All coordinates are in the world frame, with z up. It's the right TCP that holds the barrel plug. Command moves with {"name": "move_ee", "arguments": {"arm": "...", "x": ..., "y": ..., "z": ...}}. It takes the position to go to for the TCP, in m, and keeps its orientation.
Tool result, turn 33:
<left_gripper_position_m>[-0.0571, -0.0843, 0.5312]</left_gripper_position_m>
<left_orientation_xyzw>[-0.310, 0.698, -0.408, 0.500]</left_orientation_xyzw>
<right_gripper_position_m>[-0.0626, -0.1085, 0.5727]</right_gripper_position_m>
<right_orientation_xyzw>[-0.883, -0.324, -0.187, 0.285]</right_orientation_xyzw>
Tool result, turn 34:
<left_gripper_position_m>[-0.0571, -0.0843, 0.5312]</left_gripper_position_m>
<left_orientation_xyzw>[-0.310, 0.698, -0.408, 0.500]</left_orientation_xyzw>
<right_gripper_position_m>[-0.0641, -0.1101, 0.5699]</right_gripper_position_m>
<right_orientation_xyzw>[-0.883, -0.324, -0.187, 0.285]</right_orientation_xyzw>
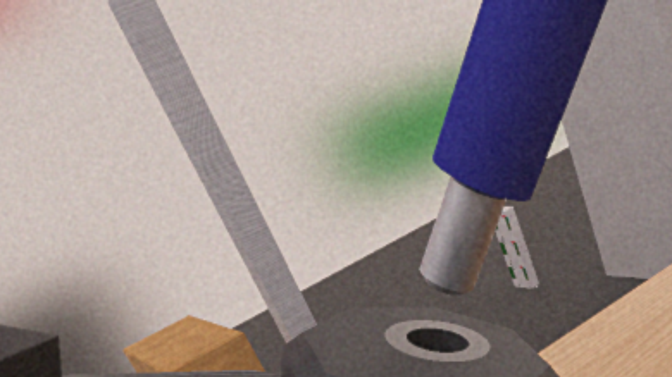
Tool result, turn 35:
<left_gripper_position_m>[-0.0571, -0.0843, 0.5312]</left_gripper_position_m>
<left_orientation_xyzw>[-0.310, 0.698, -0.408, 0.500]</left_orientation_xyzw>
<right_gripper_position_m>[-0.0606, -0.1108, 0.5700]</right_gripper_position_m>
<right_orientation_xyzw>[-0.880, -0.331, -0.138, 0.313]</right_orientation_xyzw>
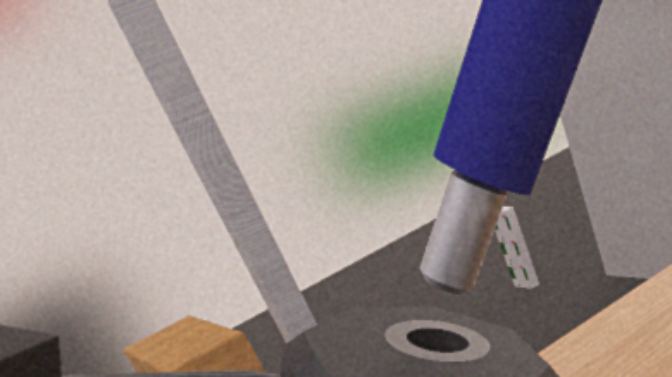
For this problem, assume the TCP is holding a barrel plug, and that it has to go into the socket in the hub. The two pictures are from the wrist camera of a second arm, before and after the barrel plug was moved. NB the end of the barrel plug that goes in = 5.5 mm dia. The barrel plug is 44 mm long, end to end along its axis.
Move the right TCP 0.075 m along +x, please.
{"name": "move_ee", "arguments": {"arm": "right", "x": 0.0144, "y": -0.1108, "z": 0.5700}}
